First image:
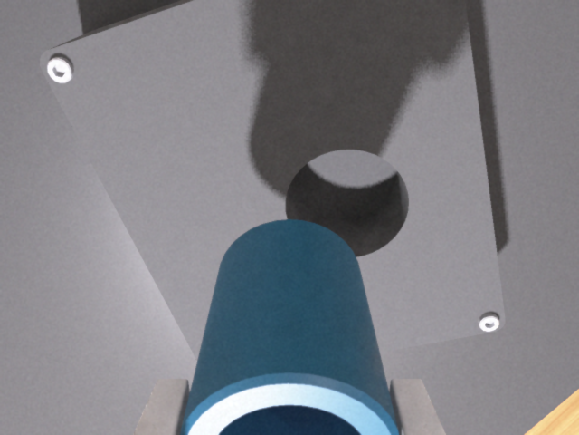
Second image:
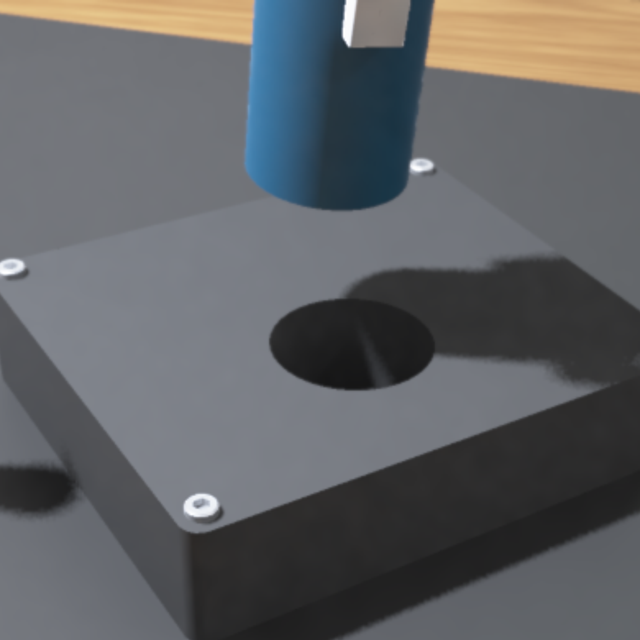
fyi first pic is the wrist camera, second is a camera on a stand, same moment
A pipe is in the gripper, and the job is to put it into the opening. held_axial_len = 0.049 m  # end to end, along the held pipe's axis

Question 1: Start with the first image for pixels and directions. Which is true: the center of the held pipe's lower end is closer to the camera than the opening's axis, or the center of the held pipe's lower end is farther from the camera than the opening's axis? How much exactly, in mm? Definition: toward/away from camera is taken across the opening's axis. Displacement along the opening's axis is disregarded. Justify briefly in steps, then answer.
The first image: leading end at (289, 283), opening at (346, 207)
The second image: leading end at (327, 168), opening at (352, 342)
Let g be the gap along the axis, d the offset away from the first image's camera, and s the offset to the right in the first image
s ≈ -15.3 mm
In the first image it looks 17.0 mm out along the axis: 0.48 g + 0.87 d + 0.09 s = 17.0
In the second image it looks 36.3 mm out along the axis: 0.84 g - 0.17 d - 0.52 s = 36.3
Solving: g = 34.2 mm, d = 2.3 mm
Final answer: 2.3 mm farther
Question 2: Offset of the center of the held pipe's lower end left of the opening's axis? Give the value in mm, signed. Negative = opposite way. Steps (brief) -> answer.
Leading end at (289, 283), opening at (346, 207)
Gap along the axis ≈ 34.3 mm
Pushed straight in, it lands at (295, 214)
Its miss has a component of 51.3 px left
Scale that way ≈ 3.35 px/mm
Offset = 51.3 / 3.35 = 15.3 mm
Final answer: 15.3
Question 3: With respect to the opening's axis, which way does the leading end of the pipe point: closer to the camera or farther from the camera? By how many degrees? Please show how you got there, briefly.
Leading end at (289, 283)
30 mm back along its center line: (289, 373)
If it were straight, that would be at (281, 380)
The difference has a component of 6.4 px closer to the camera
At about 3.78 px/mm, that's 6.4 / 3.78 = 1.7 mm
Its tail end leans asin(1.7 / 30) = 3° that way, so its leading end points farther from the camera
Final answer: 3 degrees farther
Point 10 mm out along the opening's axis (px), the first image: (348, 224)
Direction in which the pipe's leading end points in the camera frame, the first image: [0.00, -0.44, 0.90]
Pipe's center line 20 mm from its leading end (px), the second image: (336, 79)
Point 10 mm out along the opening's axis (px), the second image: (353, 303)
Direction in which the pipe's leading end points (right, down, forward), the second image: [-0.11, 0.74, 0.66]
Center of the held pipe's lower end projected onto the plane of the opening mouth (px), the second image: (323, 307)
